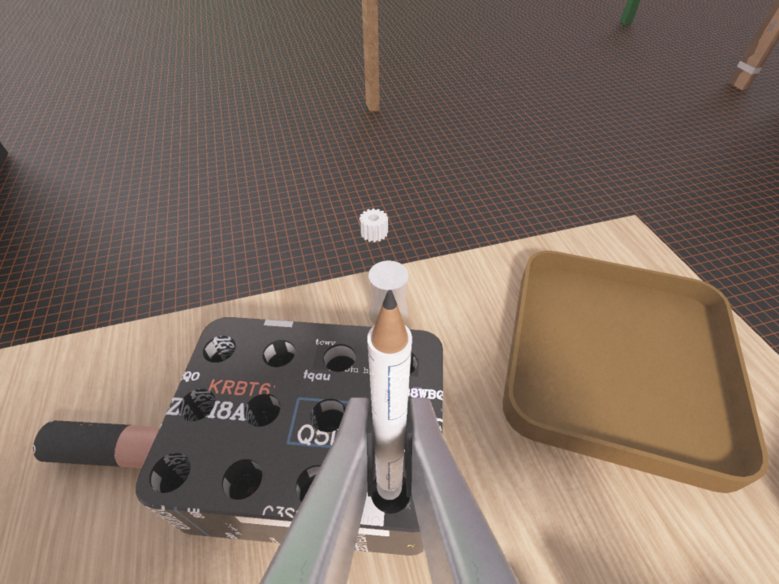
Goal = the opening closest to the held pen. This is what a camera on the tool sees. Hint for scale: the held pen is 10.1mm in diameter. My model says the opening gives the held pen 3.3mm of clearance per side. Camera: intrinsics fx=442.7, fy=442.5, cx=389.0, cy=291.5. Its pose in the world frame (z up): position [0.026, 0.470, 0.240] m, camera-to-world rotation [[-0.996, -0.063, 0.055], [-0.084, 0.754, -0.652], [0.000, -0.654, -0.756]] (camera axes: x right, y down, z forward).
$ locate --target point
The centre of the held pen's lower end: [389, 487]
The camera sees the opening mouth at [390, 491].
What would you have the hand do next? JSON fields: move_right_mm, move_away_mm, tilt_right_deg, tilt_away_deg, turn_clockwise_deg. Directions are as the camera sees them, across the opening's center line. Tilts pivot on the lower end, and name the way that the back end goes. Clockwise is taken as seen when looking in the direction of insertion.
{"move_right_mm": 0.5, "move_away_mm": -0.7, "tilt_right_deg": 0, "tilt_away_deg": 0, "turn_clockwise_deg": 0}
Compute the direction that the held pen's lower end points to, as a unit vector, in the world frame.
[0.00, 0.00, -1.00]
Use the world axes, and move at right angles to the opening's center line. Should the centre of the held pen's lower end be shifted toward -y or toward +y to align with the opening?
+y
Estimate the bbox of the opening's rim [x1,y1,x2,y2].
[370, 471, 410, 513]
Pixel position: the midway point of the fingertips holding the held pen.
[389, 426]
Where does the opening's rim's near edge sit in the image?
[390, 513]
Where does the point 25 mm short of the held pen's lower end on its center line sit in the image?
[389, 465]
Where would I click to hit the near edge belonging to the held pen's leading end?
[389, 497]
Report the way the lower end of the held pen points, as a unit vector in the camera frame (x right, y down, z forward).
[0.00, 0.65, 0.76]
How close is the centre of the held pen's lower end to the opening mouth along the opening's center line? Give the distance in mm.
4 mm
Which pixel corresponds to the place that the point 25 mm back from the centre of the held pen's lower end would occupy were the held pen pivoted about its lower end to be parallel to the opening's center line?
[389, 465]
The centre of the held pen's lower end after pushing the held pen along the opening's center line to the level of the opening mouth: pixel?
[389, 490]
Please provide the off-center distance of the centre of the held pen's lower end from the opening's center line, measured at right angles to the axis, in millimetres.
1
